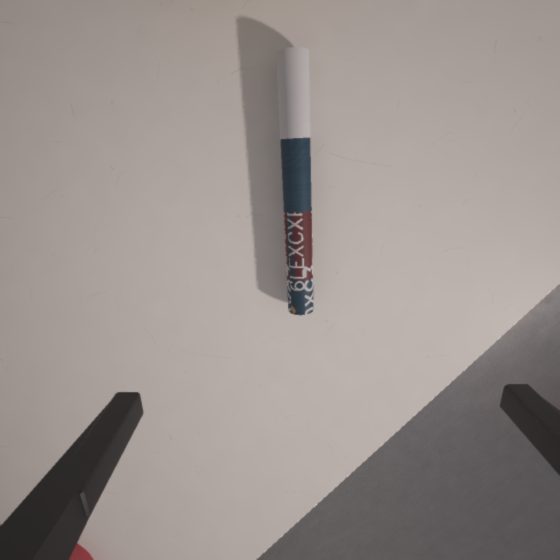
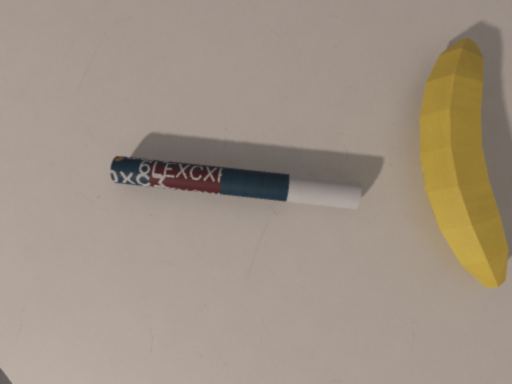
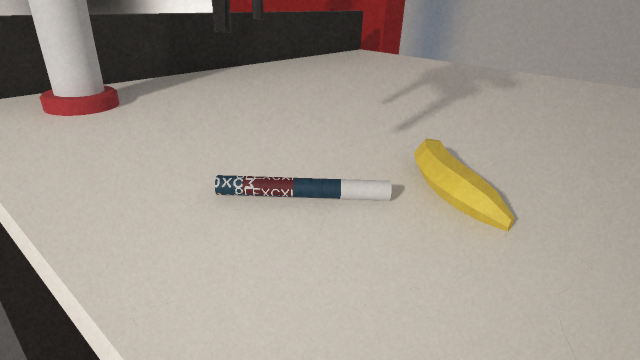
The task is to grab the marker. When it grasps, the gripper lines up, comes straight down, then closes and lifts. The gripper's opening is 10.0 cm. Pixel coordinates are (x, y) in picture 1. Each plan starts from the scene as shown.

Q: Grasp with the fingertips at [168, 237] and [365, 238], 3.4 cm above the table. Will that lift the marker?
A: No

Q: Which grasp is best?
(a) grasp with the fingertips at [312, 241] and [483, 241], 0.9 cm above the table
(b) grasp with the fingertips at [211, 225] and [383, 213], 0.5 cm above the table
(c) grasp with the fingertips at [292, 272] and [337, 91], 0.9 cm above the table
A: (b)
